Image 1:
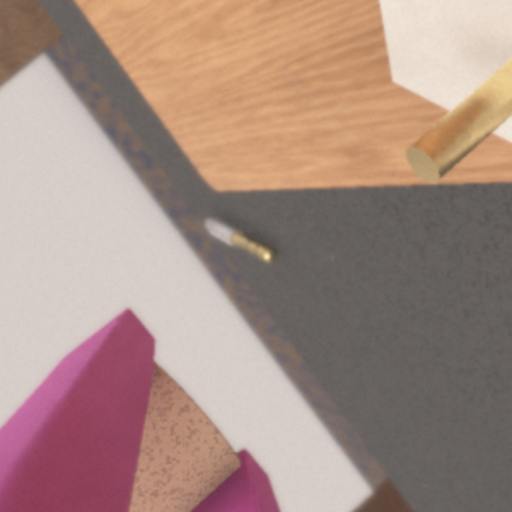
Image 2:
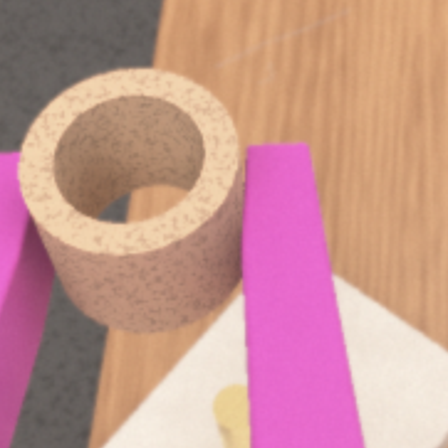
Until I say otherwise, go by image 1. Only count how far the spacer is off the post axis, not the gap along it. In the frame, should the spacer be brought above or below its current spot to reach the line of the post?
Above
